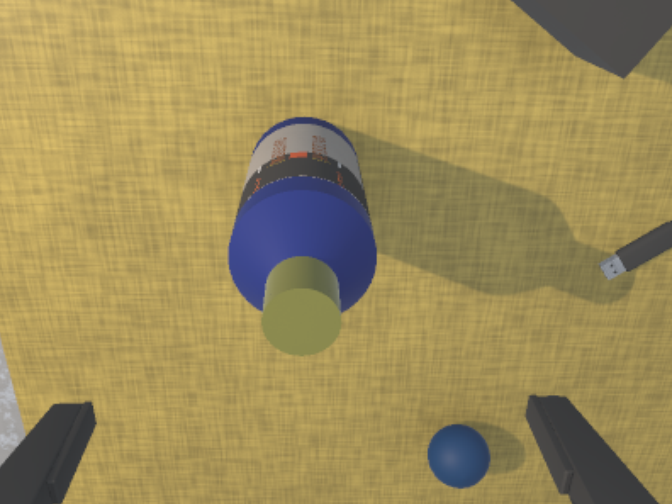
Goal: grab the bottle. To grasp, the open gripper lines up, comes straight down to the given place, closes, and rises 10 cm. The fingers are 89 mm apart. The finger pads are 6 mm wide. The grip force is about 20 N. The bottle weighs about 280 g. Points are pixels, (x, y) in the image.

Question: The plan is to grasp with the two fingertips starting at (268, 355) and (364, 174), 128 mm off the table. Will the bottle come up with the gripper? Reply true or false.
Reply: true
